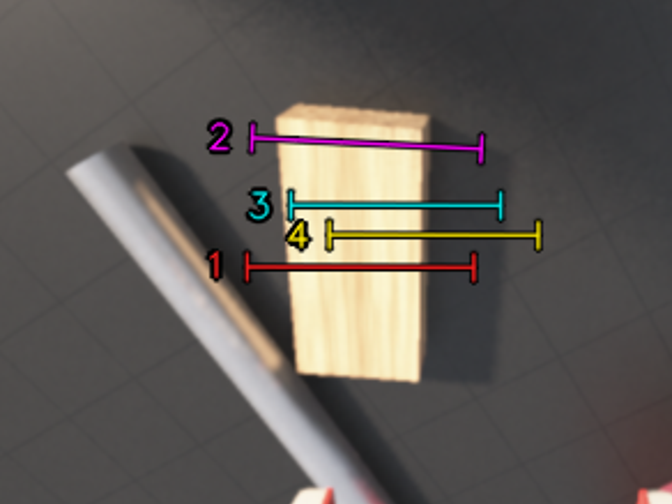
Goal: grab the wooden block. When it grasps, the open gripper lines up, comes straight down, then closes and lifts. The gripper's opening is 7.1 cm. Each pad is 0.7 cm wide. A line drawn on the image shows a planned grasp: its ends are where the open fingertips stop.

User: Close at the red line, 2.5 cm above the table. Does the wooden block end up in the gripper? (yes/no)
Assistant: no
